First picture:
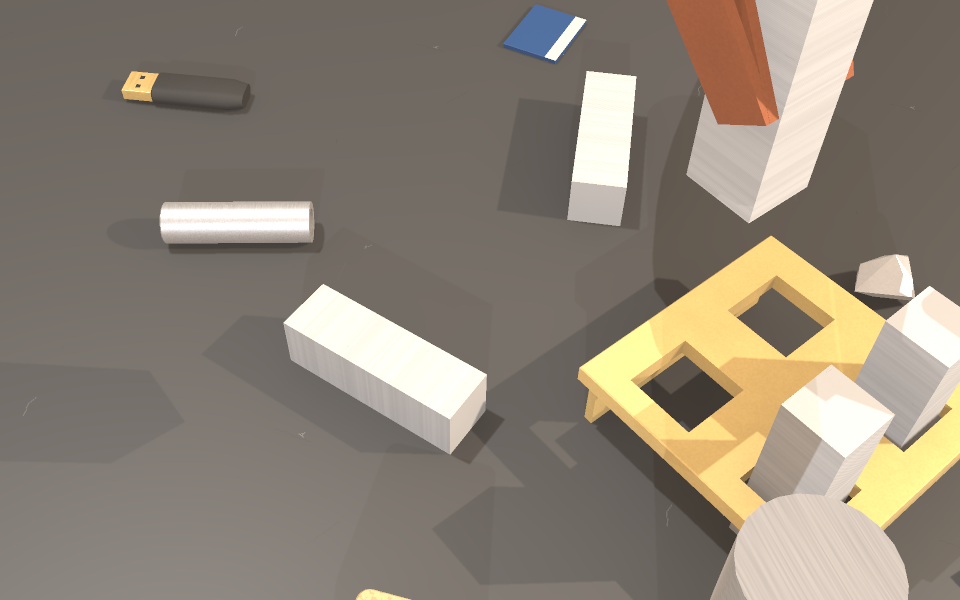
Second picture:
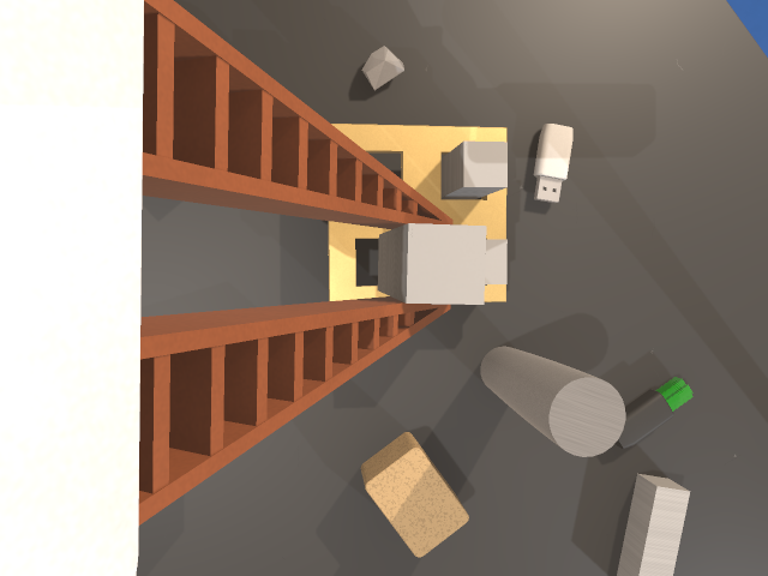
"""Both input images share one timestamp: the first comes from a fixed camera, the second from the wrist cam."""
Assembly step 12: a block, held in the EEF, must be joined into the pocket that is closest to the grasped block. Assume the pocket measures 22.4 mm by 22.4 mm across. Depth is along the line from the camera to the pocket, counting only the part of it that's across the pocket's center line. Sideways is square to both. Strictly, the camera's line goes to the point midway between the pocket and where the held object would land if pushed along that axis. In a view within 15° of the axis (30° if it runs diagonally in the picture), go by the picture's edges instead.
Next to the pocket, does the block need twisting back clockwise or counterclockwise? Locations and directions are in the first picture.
counterclockwise

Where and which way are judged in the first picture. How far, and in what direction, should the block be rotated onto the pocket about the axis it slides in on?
2 degrees counterclockwise
